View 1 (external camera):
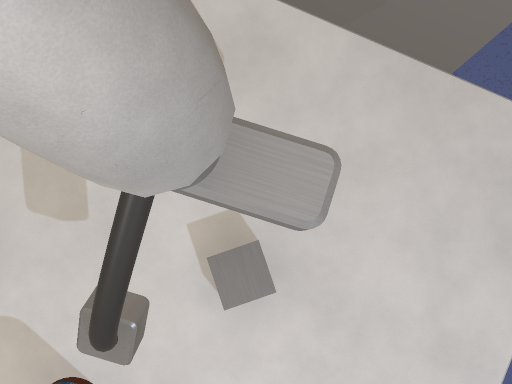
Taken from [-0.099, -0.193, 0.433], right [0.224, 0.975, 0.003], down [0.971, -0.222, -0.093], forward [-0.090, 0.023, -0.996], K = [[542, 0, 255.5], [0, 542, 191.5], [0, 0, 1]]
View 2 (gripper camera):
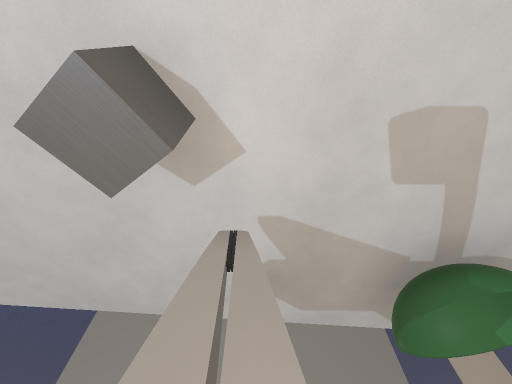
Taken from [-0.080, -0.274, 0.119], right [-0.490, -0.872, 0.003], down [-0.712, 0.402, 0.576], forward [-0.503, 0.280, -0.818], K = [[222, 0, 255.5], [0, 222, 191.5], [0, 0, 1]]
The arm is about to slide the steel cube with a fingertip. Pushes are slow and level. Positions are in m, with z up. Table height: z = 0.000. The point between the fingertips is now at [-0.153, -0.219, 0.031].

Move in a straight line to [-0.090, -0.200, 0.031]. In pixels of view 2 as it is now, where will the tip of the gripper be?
[117, 160]

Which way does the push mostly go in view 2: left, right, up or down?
left

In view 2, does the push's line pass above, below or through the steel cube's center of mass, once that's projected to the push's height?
Below it

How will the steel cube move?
It slides, and turns clockwise by about 30° (seen from above).

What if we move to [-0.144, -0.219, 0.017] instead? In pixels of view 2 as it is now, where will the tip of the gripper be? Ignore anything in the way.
[227, 207]

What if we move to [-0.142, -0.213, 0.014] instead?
[217, 205]

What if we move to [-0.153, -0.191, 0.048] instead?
[186, 275]
